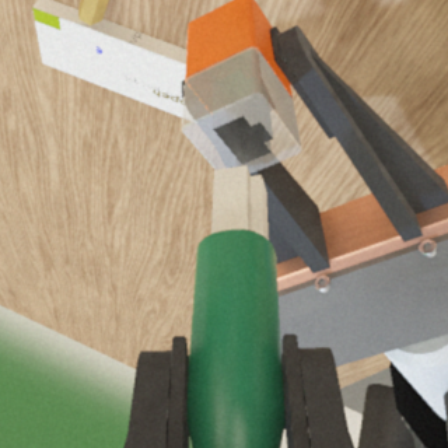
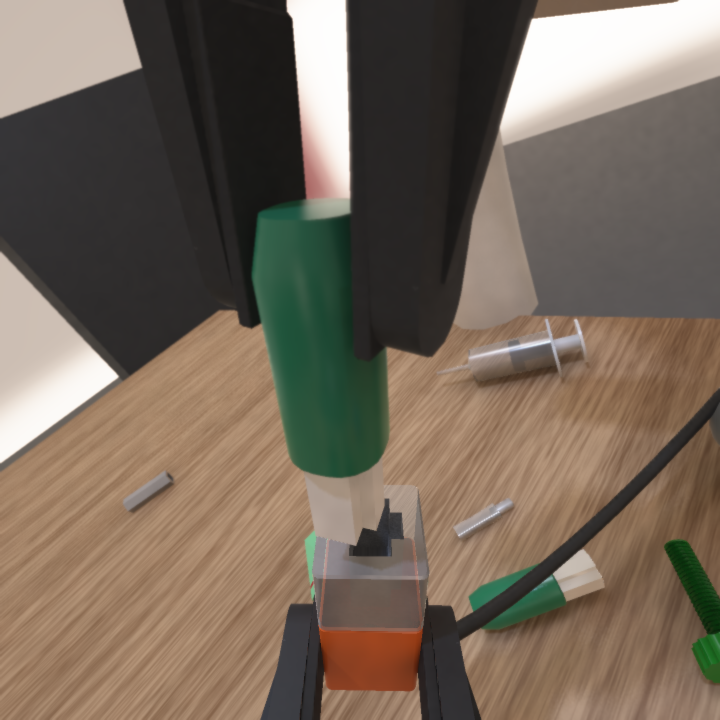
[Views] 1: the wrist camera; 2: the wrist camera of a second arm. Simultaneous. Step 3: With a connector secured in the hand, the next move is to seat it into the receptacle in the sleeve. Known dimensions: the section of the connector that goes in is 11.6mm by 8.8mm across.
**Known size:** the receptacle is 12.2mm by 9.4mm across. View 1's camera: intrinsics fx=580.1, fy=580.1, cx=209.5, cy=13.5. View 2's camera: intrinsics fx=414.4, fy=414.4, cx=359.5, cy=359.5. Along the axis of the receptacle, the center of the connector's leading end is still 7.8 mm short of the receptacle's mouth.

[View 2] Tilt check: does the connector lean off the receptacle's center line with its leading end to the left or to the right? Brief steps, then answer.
Leading end at [348, 511]
30 mm back along its center line: [329, 351]
If it were straight, that would be at [341, 351]
The difference has a component of 11.9 px to the left
At about 7.9 px/mm, that's 11.9 / 7.9 = 1.5 mm
Its back end leans asin(1.5 / 30) = 3° that way, so its leading end points to the right
So: Right
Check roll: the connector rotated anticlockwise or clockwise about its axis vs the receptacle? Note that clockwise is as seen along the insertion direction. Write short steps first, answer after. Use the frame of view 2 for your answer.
Across its leading end, its midline runs from [323, 505] to [374, 517]
Matched to the receptacle, that would run from [321, 512] to [375, 510]
So it's rolled about 17° clockwise
So: Clockwise
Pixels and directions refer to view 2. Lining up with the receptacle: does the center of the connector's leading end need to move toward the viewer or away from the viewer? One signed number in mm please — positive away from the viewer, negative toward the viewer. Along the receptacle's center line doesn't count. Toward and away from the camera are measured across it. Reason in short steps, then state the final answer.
View 2: leading end at [348, 511], receptacle at [370, 525]
View 1: leading end at [237, 185], receptacle at [242, 141]
Let g be the gap along the axis, d the offset away from view 2's camera, and s the offset to the right in view 2
s ≈ -3.8 mm
In view 2 it looks 2.1 mm out along the axis: 0.61 g + 0.79 d + 0.03 s = 2.1
In view 1 it looks 8.8 mm out along the axis: 0.71 g - 0.62 d - 0.35 s = 8.8
Solving: g = 7.7 mm, d = -3.2 mm
So: 3.2
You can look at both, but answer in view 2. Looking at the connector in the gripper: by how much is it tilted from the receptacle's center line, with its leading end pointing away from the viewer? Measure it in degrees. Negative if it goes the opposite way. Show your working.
If it were straight, the connector would be seen about 40° from end-on
It's seen about 40° from end-on
Its back end leans 40 - 40 = 0°
So: 0
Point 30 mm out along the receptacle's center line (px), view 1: [250, 271]
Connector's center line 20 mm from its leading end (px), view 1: [236, 278]
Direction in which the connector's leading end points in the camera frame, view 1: [0.04, -0.56, 0.83]
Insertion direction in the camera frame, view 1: [0.00, -0.54, 0.84]
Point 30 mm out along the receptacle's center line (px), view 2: [370, 386]
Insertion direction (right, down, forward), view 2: [0.01, 0.86, 0.51]
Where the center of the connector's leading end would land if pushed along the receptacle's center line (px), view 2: [349, 541]
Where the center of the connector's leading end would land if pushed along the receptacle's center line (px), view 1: [235, 157]
